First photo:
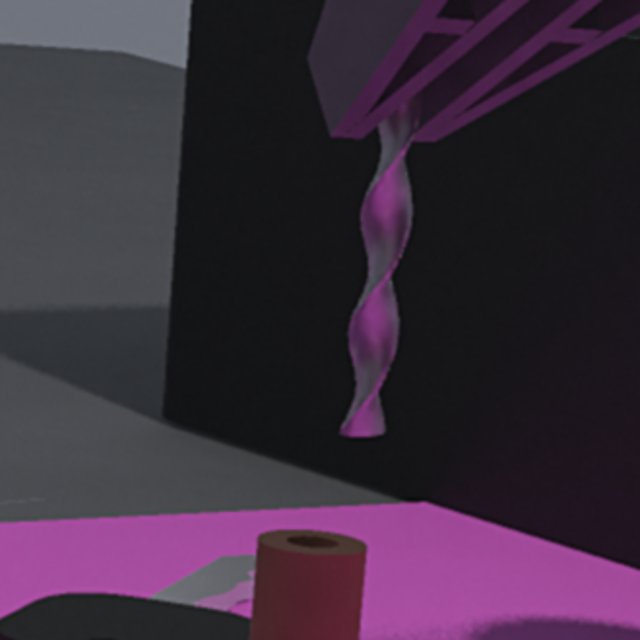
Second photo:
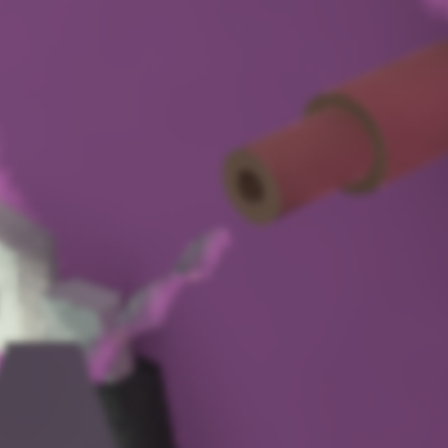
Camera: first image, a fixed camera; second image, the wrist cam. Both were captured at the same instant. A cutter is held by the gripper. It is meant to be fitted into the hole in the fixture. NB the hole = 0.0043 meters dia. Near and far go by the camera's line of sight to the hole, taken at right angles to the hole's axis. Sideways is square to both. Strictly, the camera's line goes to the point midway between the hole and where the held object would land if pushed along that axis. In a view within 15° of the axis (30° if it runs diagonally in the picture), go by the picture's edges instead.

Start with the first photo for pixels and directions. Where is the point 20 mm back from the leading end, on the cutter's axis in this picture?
[388, 195]
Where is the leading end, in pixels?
[362, 431]
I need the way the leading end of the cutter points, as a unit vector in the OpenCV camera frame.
[-0.16, 0.88, 0.45]
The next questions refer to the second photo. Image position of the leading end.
[222, 241]
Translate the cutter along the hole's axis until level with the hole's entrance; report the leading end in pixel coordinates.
[290, 208]
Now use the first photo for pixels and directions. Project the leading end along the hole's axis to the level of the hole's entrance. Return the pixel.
[351, 559]
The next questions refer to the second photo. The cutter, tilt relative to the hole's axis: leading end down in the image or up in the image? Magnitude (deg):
up, 12°
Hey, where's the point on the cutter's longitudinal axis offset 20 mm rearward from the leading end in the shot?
[108, 347]
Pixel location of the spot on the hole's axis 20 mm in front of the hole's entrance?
[117, 249]
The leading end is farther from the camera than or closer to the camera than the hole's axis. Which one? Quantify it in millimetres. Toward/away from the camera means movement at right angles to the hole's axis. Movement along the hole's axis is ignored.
closer, 4.6 mm
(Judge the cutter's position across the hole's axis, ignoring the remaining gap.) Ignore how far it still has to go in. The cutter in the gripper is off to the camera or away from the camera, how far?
To the camera, 4.6 mm.
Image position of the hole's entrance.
[250, 187]
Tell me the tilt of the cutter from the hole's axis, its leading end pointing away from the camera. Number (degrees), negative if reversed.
5
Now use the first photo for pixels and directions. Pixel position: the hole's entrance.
[312, 541]
